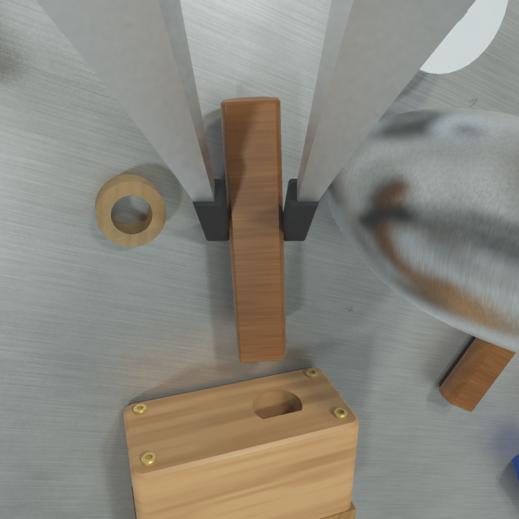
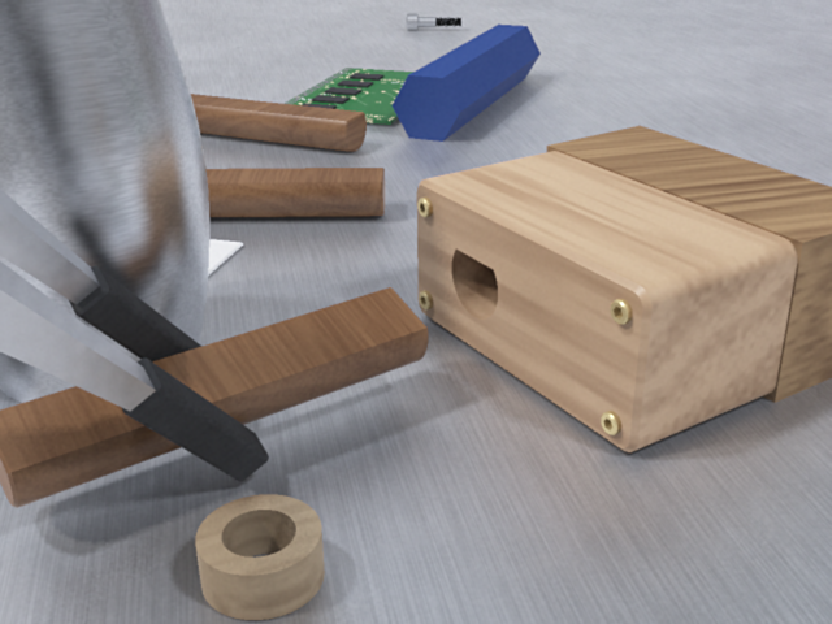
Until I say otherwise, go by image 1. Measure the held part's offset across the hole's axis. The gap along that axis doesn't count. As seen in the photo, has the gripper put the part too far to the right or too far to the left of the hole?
It has put it too far to the left.

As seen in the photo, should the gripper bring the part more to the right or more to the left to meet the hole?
It should bring it more to the right.

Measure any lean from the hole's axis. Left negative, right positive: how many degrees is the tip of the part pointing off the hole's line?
2°

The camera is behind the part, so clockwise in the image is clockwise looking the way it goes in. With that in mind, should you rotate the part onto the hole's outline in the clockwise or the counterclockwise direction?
Rotate it in the counterclockwise direction.

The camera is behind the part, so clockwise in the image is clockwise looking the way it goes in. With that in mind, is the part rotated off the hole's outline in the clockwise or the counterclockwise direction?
It's rotated off in the clockwise direction.

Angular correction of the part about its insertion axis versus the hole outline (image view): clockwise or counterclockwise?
counterclockwise
